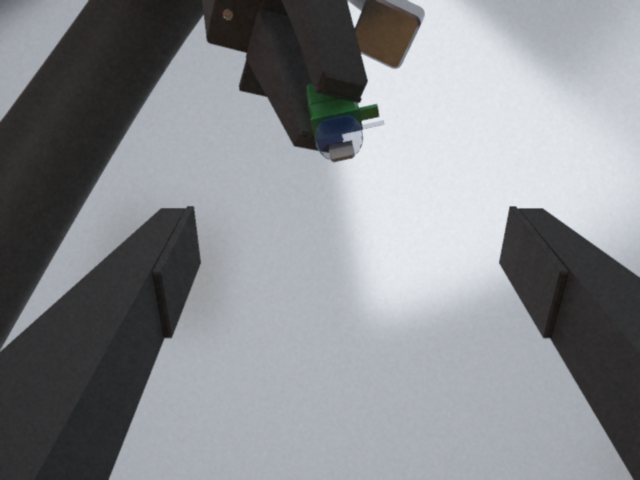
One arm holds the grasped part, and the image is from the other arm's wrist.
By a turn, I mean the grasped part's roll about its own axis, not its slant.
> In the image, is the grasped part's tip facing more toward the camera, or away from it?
Toward
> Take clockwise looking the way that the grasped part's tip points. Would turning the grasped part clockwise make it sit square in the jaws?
No
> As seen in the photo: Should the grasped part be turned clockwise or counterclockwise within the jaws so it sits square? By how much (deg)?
Clockwise, 32°
